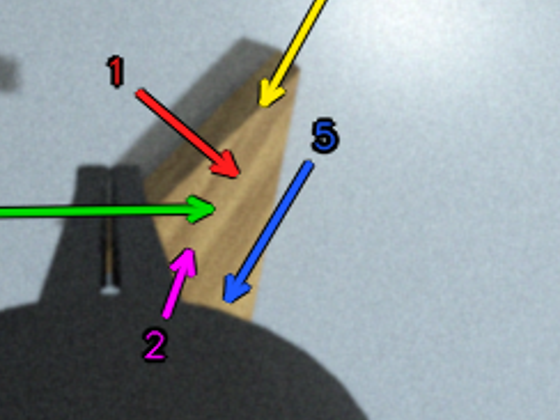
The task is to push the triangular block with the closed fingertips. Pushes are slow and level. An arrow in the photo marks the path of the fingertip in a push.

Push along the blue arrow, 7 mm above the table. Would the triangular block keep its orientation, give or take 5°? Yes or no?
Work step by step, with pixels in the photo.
The push goes from (308, 164) to (228, 298).
In the photo, it goes mostly down.
The center of mass is at (206, 208). Projected to the push's height, it's at (205, 202).
The push's line passes right of the center of mass.
Pushing down, right of the center of mass, turns it clockwise.
Answer: No
